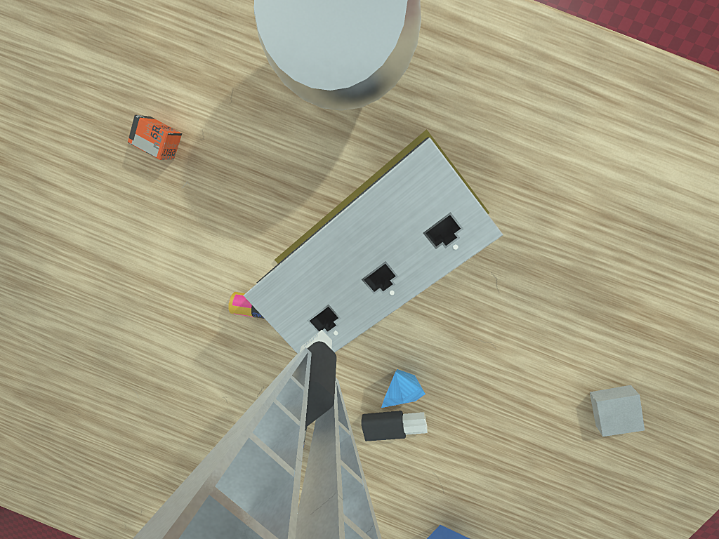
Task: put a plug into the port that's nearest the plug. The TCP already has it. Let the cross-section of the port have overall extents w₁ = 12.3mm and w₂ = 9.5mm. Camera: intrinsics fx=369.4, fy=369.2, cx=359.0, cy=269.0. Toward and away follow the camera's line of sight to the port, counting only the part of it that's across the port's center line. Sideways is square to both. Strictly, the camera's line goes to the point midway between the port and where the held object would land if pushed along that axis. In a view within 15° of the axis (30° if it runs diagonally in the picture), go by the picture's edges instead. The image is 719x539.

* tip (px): [316, 343]

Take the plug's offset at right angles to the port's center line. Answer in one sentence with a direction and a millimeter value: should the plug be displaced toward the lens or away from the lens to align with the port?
It should be displaced 1.1 mm toward the lens.

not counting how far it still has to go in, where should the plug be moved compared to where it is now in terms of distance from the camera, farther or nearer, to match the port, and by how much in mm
nearer, 1.1 mm
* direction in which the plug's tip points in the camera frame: [-0.03, -0.26, 0.97]
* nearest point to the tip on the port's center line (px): [313, 339]
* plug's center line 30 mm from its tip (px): [309, 382]

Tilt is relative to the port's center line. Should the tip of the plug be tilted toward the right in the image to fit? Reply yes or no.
yes

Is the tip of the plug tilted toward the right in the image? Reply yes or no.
no
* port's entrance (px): [323, 319]

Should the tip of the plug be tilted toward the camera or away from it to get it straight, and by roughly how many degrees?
Toward the camera, 7°
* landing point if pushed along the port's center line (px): [326, 323]

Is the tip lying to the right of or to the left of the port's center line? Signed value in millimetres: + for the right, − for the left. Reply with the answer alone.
1.9

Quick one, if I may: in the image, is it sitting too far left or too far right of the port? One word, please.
right
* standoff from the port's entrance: 19.0 mm
